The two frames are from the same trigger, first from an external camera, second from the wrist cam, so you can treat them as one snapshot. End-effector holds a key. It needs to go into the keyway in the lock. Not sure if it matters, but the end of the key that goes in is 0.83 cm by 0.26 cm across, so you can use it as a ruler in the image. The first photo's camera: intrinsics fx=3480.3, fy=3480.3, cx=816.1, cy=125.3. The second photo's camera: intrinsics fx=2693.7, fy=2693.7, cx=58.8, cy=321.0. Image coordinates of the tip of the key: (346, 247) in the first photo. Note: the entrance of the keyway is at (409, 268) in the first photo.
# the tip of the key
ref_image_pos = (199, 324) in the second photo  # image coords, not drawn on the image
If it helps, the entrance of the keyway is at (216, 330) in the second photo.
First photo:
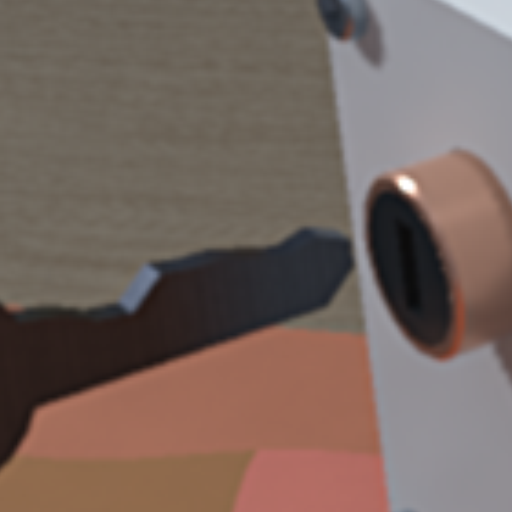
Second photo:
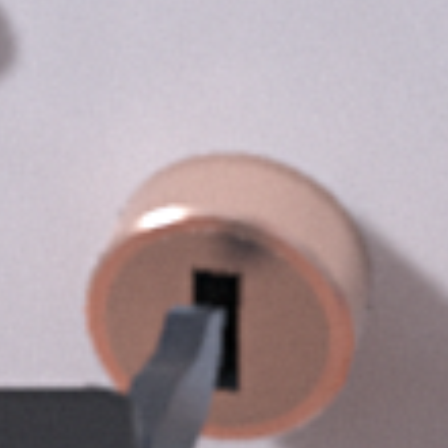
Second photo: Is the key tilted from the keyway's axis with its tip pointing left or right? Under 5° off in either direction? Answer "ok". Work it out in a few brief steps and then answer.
Tip at (199, 324)
10 mm back along its center line: (161, 416)
If it were straight, that would be at (161, 416)
The difference has a component of 0.0 px right
At about 17.69 px/mm, that's 0.0 / 17.69 = 0.0 mm
Its rear end leans asin(0.0 / 10) = 0° that way
=> ok
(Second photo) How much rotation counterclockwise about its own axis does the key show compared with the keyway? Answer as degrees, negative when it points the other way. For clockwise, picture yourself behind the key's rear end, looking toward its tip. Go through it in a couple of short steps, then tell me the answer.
Across its tip, its midline runs from (177, 322) to (220, 327)
Matched to the keyway, that would run from (177, 322) to (220, 327)
So it's rolled about 0°
=> 0
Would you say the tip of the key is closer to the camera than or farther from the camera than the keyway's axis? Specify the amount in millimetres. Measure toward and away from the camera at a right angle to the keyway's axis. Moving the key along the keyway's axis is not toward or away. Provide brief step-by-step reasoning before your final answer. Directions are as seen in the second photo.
The second photo: tip at (199, 324), keyway at (216, 330)
The first photo: tip at (346, 247), keyway at (409, 268)
Let g be the gap along the axis, d the offset away from the second photo's camera, and s the offset to the right in the second photo
s ≈ -1.1 mm
In the second photo it looks 0.0 mm out along the axis: 0.56 g + 0.83 d = 0.0
In the first photo it looks 4.5 mm out along the axis: 0.92 g + 0.29 d - 0.28 s = 4.5
Solving: g = 5.8 mm, d = -3.9 mm
=> 3.9 mm closer
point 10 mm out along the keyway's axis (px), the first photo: (307, 304)
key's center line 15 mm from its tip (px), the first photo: (186, 302)
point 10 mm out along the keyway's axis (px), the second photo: (180, 418)
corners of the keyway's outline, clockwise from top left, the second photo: (192, 267), (242, 273), (239, 393), (190, 386)
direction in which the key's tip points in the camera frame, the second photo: [0.26, -0.52, 0.82]
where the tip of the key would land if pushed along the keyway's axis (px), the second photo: (219, 275)
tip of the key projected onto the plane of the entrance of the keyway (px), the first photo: (405, 227)
